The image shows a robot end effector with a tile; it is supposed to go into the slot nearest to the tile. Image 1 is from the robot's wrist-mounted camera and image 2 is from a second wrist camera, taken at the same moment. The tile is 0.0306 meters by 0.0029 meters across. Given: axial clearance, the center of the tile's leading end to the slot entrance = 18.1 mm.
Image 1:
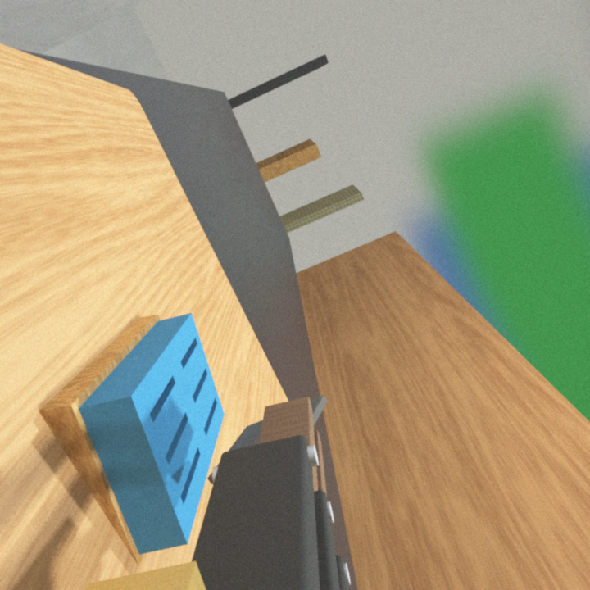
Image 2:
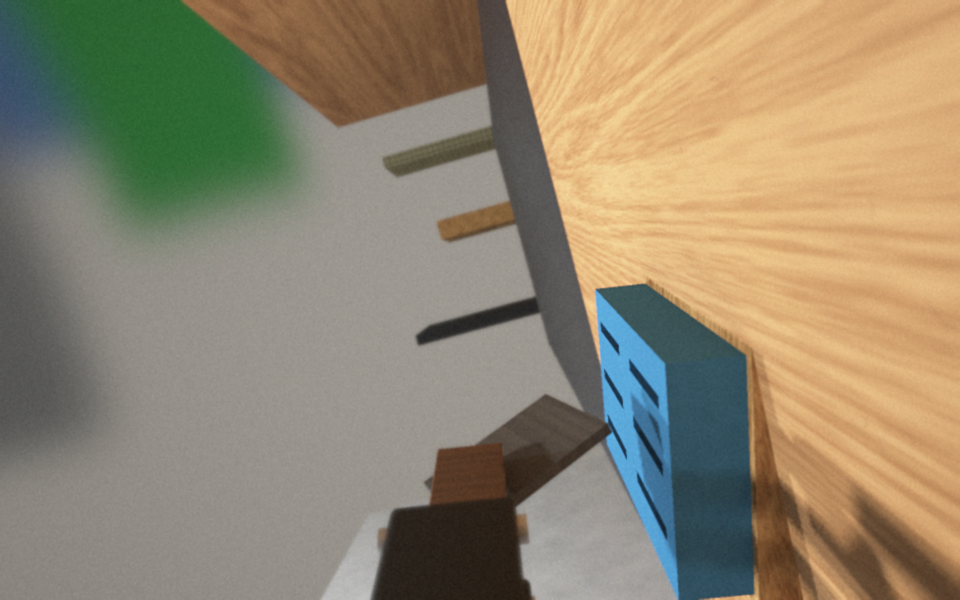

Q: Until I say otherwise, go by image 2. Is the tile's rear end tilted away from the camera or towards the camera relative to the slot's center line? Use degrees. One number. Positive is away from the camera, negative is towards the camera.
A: -16

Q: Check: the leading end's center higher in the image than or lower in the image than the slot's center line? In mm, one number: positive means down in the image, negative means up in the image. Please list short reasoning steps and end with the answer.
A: Leading end at (576, 411), slot at (642, 381)
Gap along the axis ≈ 18.1 mm
Pushed straight in, it lands at (645, 404)
Its miss has a component of 22.5 px down in the image
Scale that way ≈ 3.85 px/mm
Offset = 22.5 / 3.85 = 5.8 mm
=> +5.8

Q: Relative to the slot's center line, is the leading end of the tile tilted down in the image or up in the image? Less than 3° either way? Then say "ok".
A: up
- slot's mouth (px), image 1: (191, 473)
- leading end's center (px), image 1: (230, 453)
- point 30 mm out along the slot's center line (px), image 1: (263, 457)
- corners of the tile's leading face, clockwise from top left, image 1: (246, 426), (250, 432), (211, 484), (206, 478)
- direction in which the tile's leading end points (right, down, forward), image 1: [-0.74, 0.43, 0.52]
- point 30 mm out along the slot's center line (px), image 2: (529, 393)
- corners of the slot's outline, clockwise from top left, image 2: (628, 357), (658, 395), (659, 410), (629, 370)
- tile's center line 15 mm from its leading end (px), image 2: (532, 444)
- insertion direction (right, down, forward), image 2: [0.99, -0.11, -0.03]
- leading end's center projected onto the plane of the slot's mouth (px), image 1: (186, 463)
